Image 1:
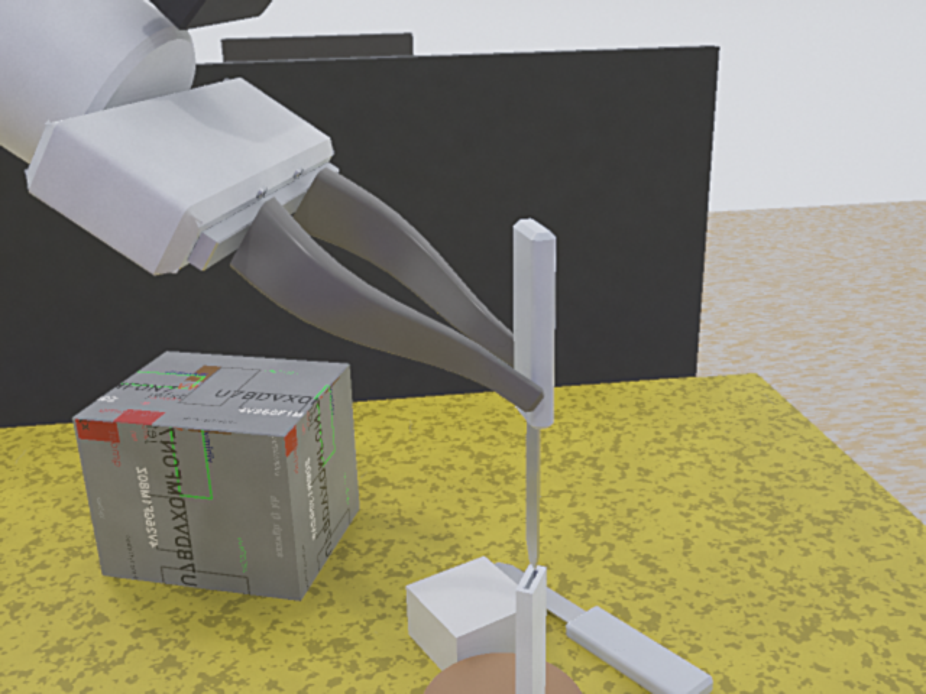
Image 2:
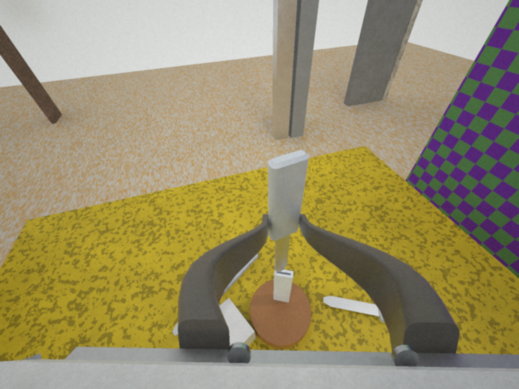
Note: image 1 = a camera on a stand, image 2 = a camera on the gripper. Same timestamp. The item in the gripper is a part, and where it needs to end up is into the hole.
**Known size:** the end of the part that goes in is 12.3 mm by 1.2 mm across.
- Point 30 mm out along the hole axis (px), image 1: (531, 510)

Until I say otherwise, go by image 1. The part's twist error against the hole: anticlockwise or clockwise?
The twist error is anticlockwise.

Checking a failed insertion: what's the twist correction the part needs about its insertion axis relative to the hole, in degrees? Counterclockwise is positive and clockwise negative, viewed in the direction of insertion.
-36°

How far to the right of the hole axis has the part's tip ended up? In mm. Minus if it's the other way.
1

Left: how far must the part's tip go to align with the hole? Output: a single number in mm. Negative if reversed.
1
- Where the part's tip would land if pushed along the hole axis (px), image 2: (280, 272)
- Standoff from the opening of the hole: 4 mm
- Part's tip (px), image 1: (532, 565)
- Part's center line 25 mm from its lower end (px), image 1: (532, 508)
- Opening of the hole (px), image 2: (283, 272)
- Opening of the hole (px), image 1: (531, 578)
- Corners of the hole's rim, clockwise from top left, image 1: (533, 568), (538, 569), (528, 589), (523, 587)

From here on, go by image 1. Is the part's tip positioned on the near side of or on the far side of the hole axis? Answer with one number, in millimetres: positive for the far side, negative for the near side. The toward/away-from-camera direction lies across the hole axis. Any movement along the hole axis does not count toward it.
3
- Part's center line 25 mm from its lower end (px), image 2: (281, 257)

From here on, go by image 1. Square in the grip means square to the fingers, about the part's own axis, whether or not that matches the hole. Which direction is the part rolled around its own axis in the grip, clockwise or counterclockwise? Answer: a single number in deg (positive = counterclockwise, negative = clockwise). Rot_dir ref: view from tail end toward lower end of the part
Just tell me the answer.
26
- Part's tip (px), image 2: (280, 271)
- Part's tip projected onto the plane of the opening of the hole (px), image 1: (532, 573)

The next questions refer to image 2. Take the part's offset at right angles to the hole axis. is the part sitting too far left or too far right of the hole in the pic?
too far left

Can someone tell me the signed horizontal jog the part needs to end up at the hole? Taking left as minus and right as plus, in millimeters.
+3 mm
